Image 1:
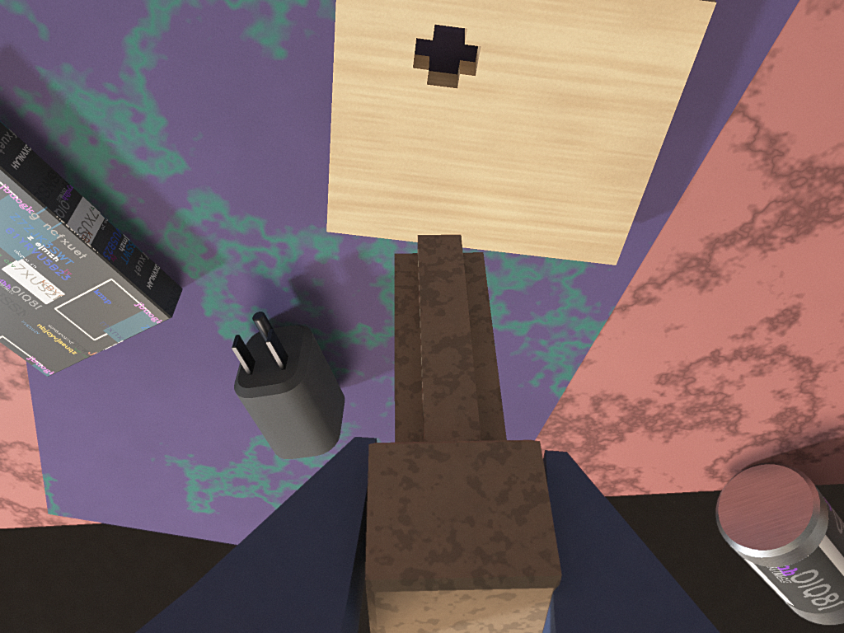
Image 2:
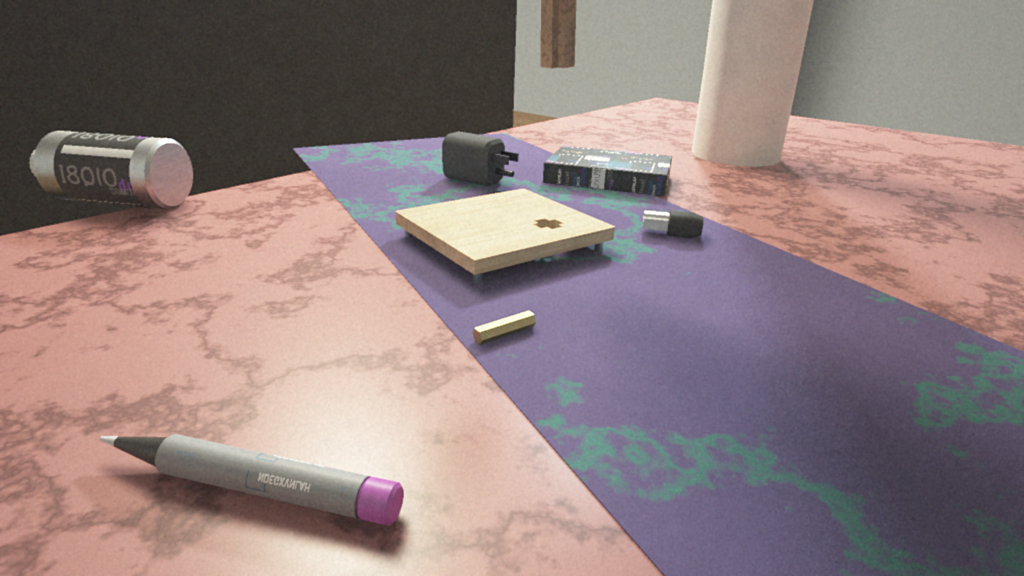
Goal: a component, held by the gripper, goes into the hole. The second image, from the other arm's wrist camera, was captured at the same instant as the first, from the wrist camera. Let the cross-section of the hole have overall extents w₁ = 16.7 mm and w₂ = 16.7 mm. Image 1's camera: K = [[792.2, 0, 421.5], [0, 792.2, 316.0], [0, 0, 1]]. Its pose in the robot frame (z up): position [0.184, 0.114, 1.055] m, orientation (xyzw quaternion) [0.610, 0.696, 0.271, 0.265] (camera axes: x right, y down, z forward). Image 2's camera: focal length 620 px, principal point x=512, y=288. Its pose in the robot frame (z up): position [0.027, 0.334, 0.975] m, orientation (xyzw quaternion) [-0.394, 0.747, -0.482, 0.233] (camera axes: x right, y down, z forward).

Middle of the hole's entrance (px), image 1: x=446, y=57
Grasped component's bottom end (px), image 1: x=438, y=268
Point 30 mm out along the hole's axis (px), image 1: x=444, y=117
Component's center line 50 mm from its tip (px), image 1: x=453, y=504
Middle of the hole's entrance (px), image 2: x=548, y=223
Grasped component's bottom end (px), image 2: x=557, y=65
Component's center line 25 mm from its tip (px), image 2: x=558, y=11
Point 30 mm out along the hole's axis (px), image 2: x=551, y=170
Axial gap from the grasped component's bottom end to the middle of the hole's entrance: 83.4 mm
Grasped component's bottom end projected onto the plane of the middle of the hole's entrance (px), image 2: x=548, y=223
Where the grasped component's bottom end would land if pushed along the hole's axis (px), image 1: x=446, y=57

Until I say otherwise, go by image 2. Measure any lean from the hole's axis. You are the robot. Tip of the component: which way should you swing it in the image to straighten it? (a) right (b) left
b

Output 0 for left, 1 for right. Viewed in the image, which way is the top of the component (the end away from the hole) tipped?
0

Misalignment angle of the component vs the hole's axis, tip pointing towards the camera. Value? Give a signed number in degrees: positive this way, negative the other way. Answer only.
-3

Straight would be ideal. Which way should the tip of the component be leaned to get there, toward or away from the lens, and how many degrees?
Toward the lens, 3°

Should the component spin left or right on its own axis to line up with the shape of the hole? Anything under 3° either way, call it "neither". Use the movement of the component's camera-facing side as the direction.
Left

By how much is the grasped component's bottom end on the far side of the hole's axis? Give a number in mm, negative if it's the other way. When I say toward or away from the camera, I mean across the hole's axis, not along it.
0.2

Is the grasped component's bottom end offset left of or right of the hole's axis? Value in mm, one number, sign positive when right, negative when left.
-0.1

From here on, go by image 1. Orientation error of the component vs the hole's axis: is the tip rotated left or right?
Left
